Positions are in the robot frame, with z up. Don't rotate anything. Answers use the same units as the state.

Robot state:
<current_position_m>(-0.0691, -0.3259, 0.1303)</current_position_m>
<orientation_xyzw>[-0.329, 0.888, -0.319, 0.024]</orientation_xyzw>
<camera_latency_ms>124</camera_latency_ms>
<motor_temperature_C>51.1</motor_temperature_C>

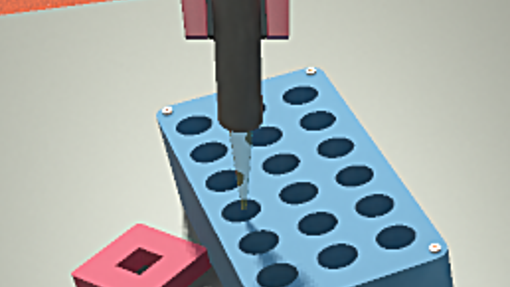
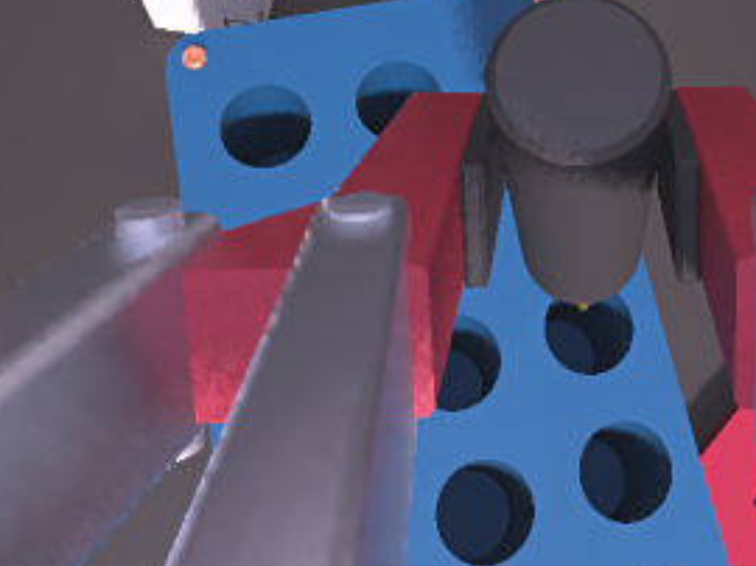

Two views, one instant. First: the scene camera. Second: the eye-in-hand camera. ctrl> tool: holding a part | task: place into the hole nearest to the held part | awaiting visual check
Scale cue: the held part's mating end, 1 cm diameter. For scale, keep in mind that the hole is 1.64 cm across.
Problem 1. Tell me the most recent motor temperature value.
51.1 C
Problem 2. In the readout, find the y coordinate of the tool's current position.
-0.3259 m
